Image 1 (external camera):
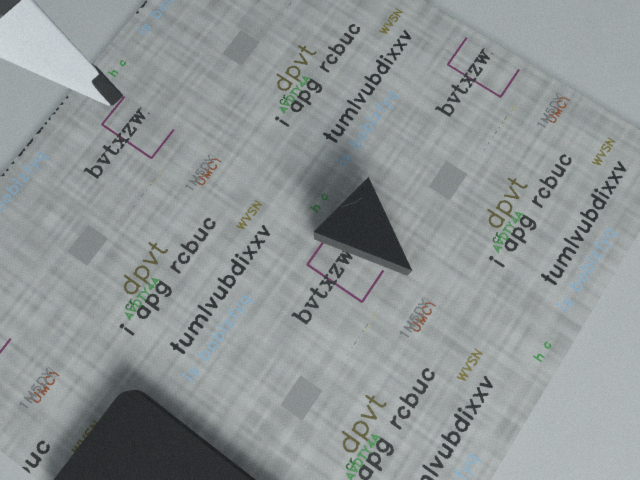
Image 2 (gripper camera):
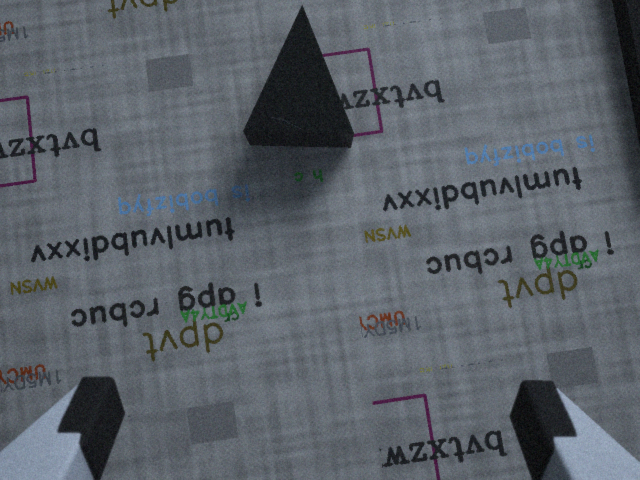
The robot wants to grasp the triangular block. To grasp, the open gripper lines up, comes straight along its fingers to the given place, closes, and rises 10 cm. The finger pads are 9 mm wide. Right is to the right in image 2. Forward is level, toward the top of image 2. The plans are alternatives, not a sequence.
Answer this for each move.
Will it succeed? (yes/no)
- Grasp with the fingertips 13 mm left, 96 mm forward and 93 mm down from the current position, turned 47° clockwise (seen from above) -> no
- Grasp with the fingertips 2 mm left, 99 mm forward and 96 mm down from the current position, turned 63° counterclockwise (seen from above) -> no
